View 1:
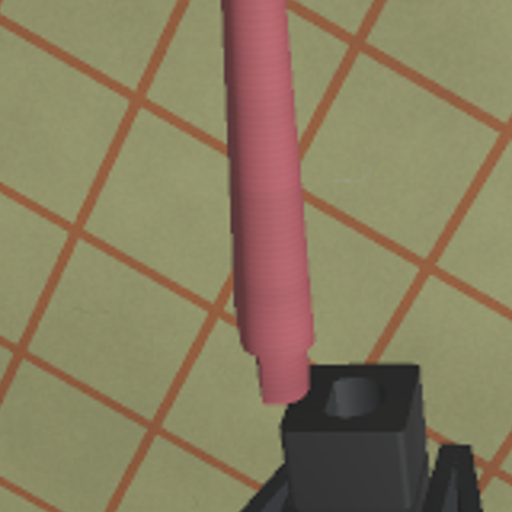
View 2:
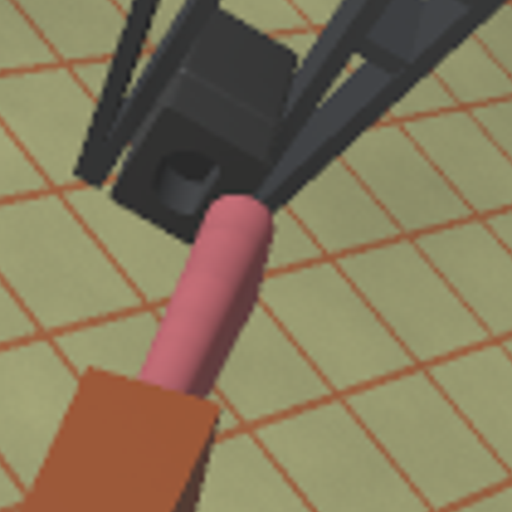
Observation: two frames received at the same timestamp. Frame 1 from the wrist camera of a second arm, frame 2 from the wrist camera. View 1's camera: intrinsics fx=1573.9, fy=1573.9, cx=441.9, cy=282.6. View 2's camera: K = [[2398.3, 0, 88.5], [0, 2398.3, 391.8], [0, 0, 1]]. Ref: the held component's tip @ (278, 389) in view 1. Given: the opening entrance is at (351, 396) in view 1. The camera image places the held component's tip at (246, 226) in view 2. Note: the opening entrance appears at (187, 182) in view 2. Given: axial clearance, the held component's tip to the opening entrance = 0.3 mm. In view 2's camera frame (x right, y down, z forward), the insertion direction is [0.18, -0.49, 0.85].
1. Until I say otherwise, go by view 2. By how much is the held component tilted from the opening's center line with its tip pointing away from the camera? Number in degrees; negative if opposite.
1
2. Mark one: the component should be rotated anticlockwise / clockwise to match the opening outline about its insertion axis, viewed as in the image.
clockwise
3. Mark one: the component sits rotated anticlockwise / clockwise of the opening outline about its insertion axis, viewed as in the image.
anticlockwise
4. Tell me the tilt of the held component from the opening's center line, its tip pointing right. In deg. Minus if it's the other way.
4
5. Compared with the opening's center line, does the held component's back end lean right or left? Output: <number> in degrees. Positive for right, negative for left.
-4
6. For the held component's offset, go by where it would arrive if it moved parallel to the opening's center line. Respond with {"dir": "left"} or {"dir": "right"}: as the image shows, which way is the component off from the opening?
{"dir": "right"}
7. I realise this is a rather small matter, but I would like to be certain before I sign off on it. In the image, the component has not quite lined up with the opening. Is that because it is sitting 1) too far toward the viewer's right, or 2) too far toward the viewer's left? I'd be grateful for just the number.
1
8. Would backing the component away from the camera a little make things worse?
Yes
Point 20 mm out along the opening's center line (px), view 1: (322, 156)
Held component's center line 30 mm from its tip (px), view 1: (254, 14)
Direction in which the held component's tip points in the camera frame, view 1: [0.00, 0.88, 0.48]
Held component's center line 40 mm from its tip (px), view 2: (129, 476)
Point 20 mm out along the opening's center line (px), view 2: (146, 300)
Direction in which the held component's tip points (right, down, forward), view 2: [0.24, -0.46, 0.85]
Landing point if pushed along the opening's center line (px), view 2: (247, 225)
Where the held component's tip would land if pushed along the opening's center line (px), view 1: (278, 392)
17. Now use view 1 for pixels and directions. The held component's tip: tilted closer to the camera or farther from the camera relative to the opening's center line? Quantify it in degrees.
Farther, 1°
